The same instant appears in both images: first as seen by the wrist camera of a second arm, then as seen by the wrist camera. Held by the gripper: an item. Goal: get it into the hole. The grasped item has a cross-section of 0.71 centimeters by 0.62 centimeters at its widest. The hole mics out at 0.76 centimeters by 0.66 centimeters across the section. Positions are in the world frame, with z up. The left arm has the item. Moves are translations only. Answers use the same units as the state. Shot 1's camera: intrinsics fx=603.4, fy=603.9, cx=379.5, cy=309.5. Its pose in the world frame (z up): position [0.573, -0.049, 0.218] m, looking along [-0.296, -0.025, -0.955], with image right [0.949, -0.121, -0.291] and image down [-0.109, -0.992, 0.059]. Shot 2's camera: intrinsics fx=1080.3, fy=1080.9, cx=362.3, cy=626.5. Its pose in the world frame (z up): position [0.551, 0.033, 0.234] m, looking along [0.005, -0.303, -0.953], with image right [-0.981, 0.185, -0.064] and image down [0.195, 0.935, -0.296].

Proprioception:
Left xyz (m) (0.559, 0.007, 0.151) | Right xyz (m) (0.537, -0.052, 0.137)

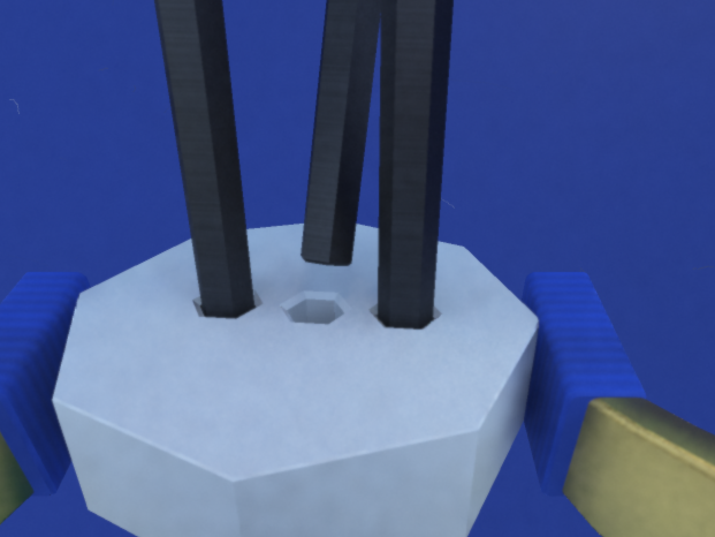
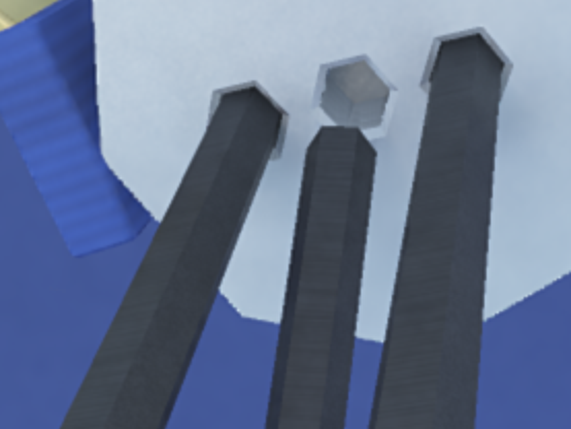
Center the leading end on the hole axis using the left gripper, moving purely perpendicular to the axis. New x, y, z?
(0.558, 0.006, 0.153)
